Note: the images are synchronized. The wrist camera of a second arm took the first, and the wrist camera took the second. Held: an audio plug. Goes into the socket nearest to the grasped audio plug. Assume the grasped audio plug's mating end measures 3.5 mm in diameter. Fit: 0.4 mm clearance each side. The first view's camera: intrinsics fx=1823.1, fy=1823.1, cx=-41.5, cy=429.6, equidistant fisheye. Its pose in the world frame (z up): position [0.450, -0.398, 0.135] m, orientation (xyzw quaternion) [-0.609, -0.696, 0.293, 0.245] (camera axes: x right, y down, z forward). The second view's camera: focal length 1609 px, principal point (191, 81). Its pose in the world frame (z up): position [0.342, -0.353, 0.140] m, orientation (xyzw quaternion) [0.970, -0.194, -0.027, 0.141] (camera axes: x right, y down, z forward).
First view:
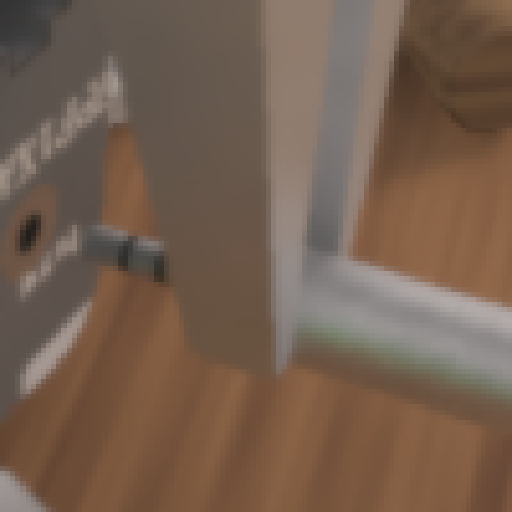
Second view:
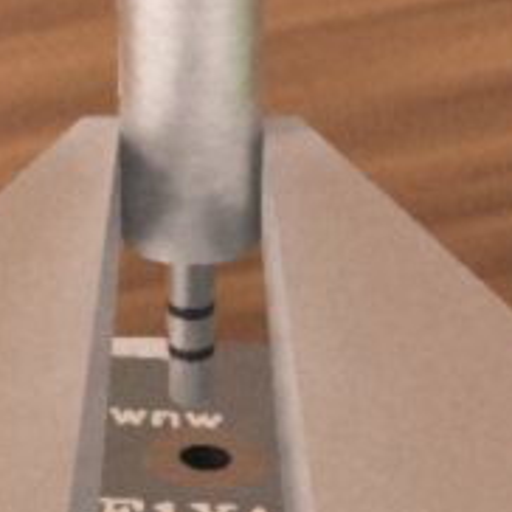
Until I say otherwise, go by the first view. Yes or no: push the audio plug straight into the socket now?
No. Swing the audio plug's tail end 5° down in the image, pivoting on its tip. Shift the audio plug 1.4 mm down in the image and 0.7 mm towards the camera. Then push it straight in.
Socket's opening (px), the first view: (28, 233)
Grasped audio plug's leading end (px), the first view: (86, 240)
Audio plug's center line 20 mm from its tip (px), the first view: (286, 301)
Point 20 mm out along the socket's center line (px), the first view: (218, 312)
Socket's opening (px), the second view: (205, 458)
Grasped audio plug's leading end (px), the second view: (191, 398)
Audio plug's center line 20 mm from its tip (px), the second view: (191, 158)
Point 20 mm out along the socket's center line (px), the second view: (223, 218)
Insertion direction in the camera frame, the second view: [-0.07, 0.96, 0.28]
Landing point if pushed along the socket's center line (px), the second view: (186, 460)
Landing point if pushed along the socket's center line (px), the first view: (37, 220)
